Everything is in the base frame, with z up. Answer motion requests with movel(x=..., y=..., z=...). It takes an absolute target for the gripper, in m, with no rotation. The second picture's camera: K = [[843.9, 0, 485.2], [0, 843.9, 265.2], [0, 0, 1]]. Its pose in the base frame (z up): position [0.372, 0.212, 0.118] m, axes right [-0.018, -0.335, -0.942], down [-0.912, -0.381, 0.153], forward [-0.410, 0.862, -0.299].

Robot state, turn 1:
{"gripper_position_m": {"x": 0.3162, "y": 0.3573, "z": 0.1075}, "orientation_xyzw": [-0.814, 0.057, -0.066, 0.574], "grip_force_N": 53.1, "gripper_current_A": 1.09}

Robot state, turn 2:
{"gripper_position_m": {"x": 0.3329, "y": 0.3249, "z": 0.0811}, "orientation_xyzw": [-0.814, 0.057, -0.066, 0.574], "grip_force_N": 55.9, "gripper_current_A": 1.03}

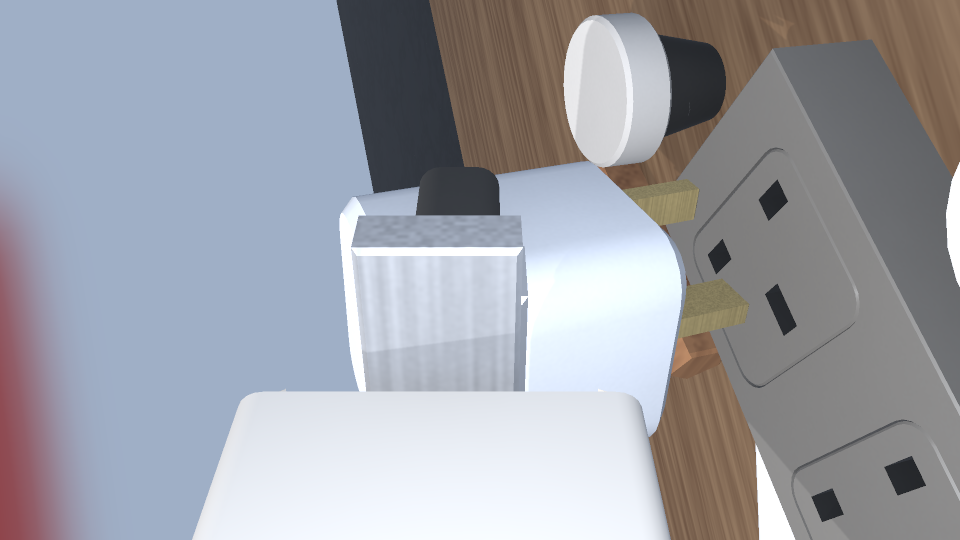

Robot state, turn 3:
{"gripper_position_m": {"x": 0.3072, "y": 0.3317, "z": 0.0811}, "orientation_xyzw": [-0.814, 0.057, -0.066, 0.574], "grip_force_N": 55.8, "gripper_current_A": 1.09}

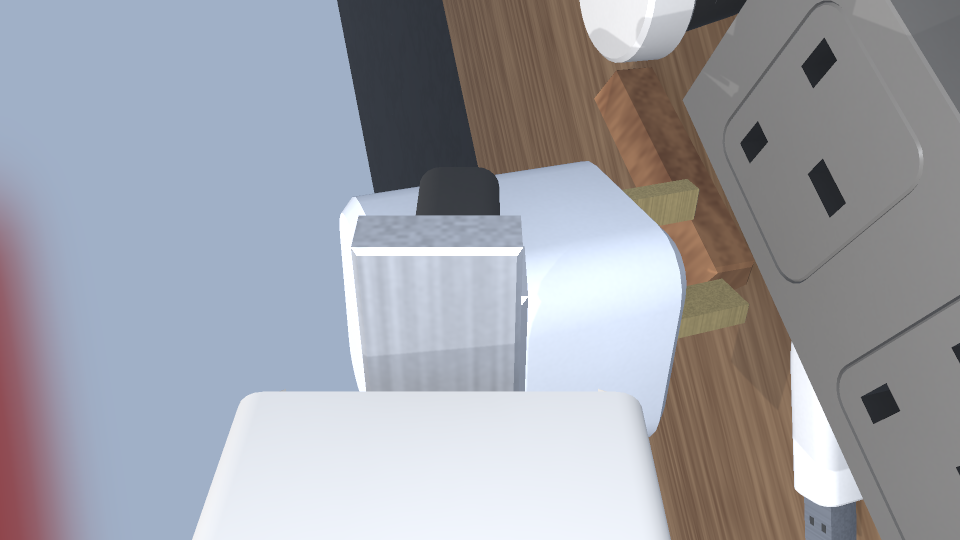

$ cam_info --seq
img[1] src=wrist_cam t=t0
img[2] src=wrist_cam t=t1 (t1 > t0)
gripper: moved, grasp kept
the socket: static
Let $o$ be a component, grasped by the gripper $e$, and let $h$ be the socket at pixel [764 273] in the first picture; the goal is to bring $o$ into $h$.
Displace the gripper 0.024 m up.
movel(x=0.3072, y=0.3317, z=0.1051)
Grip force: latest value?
55.8 N
